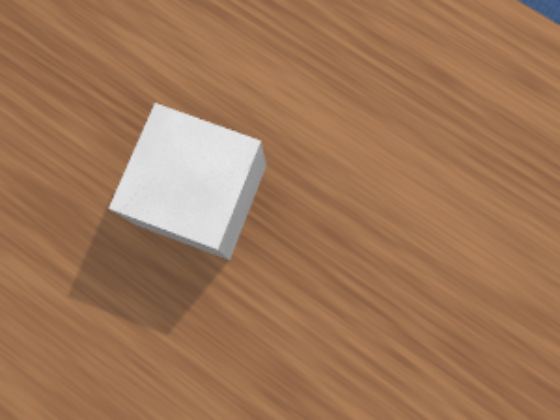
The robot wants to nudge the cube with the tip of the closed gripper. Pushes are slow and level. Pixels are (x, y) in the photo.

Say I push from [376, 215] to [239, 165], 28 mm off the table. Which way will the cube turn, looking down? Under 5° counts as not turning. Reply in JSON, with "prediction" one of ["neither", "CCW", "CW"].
{"prediction": "CCW"}
